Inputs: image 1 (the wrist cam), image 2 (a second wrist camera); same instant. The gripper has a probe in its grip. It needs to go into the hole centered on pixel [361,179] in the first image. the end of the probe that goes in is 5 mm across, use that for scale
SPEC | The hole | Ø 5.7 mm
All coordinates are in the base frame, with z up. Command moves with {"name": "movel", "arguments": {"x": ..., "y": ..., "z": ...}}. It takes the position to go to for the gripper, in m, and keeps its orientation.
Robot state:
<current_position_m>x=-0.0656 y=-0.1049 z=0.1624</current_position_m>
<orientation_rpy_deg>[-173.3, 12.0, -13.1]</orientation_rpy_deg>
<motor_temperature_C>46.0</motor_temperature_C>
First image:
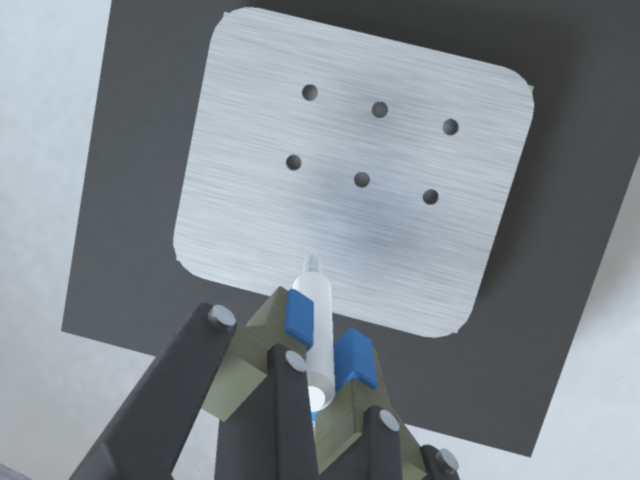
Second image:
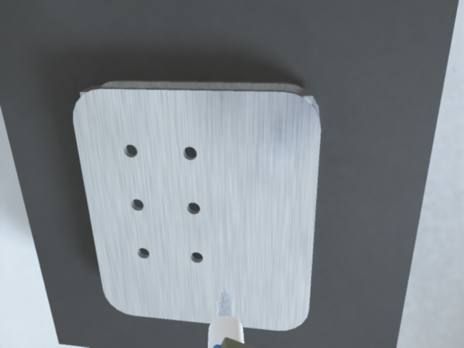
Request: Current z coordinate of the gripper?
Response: 0.1624 m
